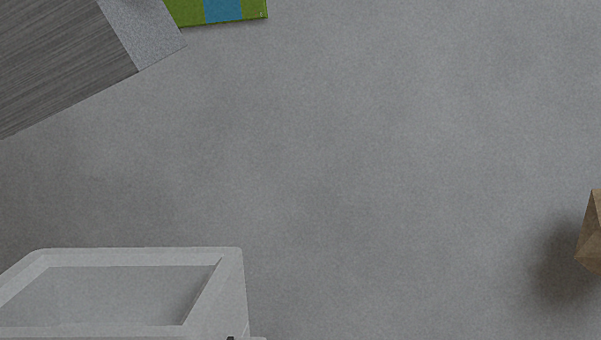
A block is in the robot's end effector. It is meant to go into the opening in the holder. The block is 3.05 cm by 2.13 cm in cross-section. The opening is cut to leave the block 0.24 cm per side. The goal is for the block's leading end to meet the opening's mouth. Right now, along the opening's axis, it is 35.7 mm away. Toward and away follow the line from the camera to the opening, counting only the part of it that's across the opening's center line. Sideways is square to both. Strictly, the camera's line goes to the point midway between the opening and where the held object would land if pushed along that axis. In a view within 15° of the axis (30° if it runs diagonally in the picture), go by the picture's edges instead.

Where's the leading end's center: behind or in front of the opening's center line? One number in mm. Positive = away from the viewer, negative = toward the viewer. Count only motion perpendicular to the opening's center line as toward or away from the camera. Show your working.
Leading end at [99, 91], opening at [103, 285]
Gap along the axis ≈ 35.7 mm
Pushed straight in, it lands at [128, 266]
Its miss has a component of 14.4 px away from the viewer
Scale that way ≈ 2.01 px/mm
Offset = 14.4 / 2.01 = 7.2 mm
=> +7.2
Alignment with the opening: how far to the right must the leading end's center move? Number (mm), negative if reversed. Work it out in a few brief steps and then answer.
Leading end at [99, 91], opening at [103, 285]
Gap along the axis ≈ 35.7 mm
Pushed straight in, it lands at [128, 266]
Its miss has a component of 27.4 px to the right
Scale that way ≈ 5.5 px/mm
Offset = 27.4 / 5.5 = 5.0 mm
=> -5.0
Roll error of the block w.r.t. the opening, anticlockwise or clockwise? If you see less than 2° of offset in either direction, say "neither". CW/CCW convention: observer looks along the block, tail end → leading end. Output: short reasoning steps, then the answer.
Across its leading end, its midline runs from [36, 122] to [165, 57]
Matched to the opening, that would run from [31, 124] to [169, 55]
So it's rolled about 7° clockwise
=> clockwise
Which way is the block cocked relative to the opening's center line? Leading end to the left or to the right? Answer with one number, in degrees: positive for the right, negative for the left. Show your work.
Leading end at [99, 91]
10 mm back along its center line: [66, 40]
If it were straight, that would be at [89, 34]
The difference has a component of 24.1 px to the left
At about 6.13 px/mm, that's 24.1 / 6.13 = 3.9 mm
Its tail end leans asin(3.9 / 10) = 23° that way, so its leading end points to the right
=> +23
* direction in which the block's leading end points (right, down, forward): [0.42, 0.83, 0.37]
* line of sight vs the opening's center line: 66°
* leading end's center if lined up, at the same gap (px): [69, 98]
